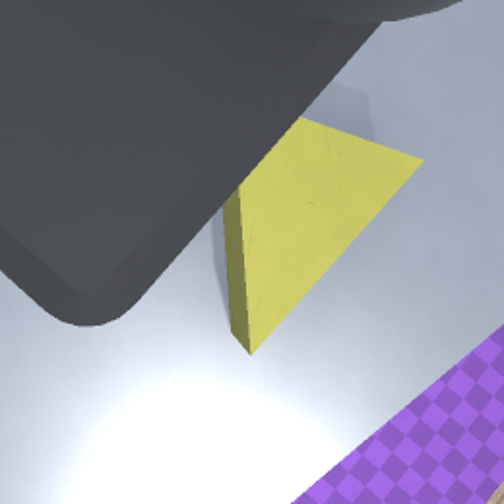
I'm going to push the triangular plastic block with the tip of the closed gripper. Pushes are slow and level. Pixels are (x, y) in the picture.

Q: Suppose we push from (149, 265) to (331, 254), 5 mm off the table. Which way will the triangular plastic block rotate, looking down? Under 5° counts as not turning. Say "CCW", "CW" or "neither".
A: CCW
